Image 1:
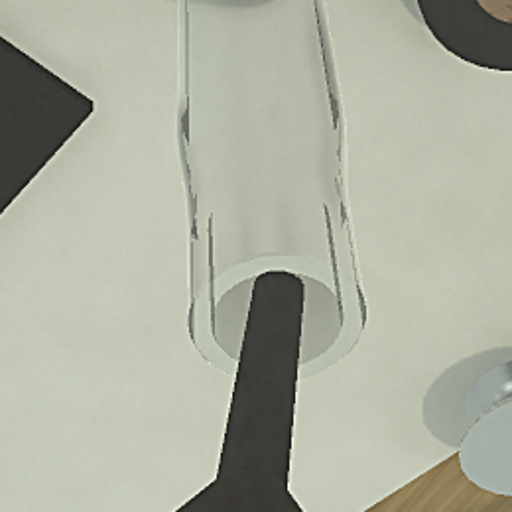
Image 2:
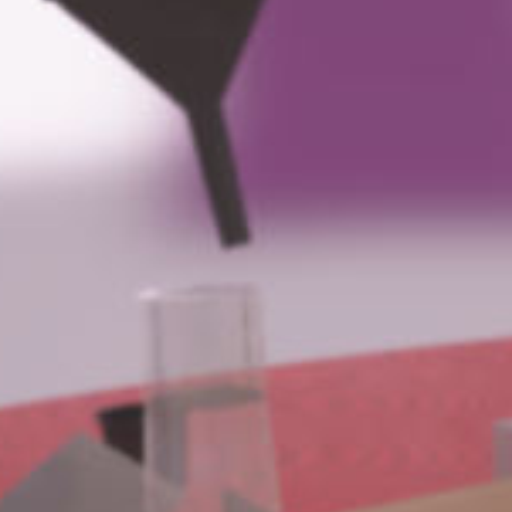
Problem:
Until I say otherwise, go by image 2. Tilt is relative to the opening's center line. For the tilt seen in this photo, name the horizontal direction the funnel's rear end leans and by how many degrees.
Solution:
Left, 11°
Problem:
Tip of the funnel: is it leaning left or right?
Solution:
Right.
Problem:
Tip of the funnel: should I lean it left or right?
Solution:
Left.
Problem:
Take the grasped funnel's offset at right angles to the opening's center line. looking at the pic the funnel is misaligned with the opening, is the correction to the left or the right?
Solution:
to the left
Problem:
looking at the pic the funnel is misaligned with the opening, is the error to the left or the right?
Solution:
to the right
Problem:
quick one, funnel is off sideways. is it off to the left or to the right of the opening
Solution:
to the right
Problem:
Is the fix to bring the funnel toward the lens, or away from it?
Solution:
Toward the lens, 10.2 mm.
